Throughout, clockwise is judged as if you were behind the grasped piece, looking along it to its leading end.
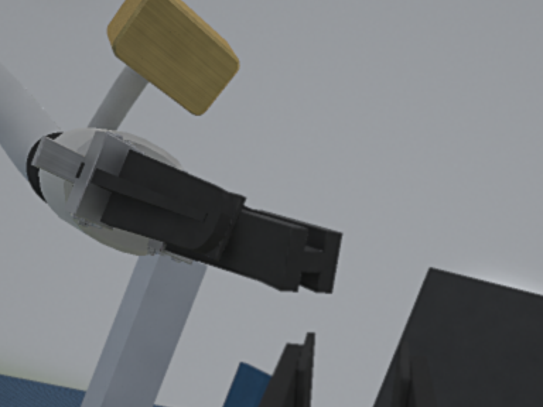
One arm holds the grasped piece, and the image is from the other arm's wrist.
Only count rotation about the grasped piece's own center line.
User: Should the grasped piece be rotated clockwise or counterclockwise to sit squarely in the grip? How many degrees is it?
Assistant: counterclockwise, 18°
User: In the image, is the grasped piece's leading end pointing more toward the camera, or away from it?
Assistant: toward
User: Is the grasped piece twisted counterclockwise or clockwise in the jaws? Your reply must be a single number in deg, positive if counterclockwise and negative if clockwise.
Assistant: -18
